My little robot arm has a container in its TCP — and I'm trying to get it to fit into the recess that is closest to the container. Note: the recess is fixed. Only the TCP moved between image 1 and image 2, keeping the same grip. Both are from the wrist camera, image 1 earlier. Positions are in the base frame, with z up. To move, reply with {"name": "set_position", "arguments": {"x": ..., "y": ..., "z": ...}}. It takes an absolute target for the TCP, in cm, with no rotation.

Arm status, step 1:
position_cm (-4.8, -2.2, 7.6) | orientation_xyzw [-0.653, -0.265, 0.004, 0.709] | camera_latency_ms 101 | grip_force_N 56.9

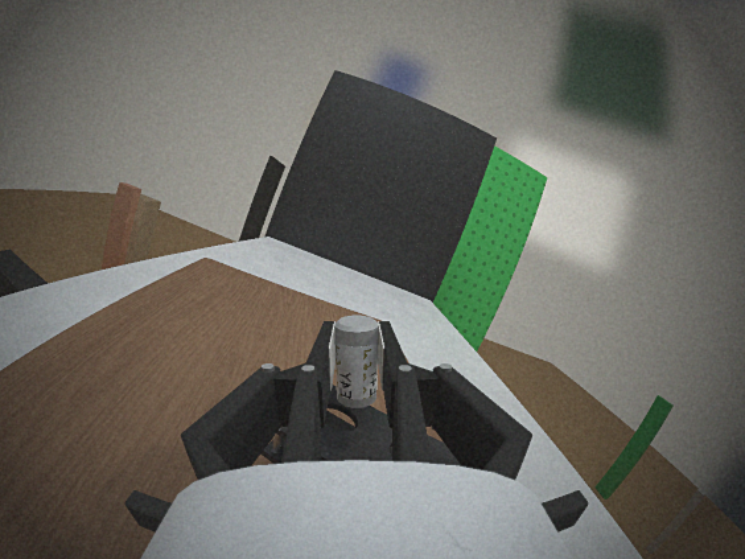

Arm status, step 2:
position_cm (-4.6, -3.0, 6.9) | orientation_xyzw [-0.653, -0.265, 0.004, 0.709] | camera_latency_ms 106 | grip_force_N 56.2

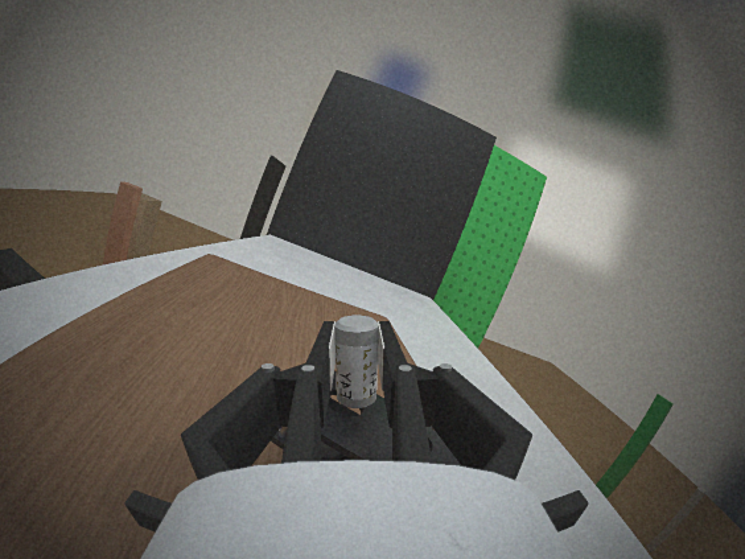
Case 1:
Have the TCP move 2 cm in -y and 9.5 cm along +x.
{"name": "set_position", "arguments": {"x": 4.9, "y": -5.0, "z": 6.9}}
